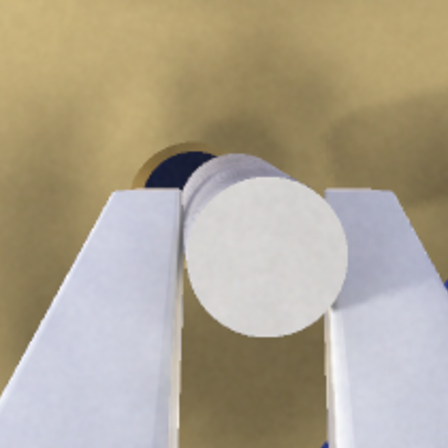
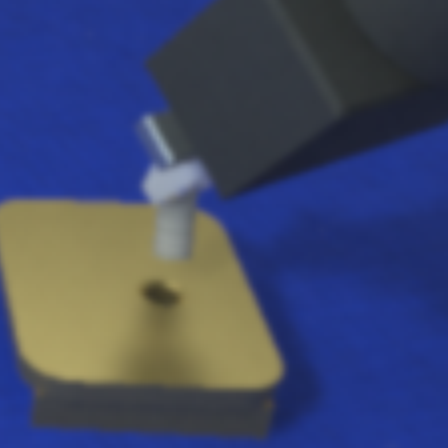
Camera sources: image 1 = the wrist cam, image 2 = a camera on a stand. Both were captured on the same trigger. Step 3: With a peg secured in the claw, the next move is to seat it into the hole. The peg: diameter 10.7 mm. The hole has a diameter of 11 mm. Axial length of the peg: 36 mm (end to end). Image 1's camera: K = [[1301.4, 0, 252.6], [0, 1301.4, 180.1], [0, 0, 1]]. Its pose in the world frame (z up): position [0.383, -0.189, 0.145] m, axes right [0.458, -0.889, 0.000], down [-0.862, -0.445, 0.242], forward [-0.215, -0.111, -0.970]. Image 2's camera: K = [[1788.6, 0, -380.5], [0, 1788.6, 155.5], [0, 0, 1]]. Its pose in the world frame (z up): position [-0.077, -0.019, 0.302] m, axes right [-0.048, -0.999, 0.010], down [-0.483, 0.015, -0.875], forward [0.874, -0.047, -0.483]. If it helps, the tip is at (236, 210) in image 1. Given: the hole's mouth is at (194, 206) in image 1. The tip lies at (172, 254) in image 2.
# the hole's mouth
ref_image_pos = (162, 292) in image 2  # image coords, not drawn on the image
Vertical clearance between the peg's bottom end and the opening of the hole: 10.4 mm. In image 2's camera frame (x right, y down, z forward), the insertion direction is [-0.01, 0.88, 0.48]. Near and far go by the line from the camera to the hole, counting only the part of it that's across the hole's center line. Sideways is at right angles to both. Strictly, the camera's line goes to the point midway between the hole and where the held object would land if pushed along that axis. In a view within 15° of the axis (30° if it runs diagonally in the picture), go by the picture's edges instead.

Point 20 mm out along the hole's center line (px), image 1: (184, 266)
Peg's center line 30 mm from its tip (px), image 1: (260, 247)
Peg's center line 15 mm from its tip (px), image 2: (176, 205)
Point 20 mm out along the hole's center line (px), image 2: (173, 233)
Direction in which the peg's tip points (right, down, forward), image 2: [0.02, 0.95, 0.31]
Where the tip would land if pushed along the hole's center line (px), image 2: (167, 284)
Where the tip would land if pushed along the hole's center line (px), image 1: (237, 183)

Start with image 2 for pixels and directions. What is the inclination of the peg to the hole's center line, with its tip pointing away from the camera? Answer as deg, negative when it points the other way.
-9.8

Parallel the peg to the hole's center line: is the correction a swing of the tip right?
No

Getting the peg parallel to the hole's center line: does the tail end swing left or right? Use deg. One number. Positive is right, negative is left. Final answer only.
5.4

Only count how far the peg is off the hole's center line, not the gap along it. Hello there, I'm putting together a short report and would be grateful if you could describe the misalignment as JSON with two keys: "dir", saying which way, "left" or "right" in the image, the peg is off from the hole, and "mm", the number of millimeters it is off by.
{"dir": "right", "mm": 1}

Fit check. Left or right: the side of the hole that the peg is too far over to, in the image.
Right

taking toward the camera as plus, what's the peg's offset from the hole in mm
-5 mm

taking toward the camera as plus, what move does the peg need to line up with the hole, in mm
+5 mm
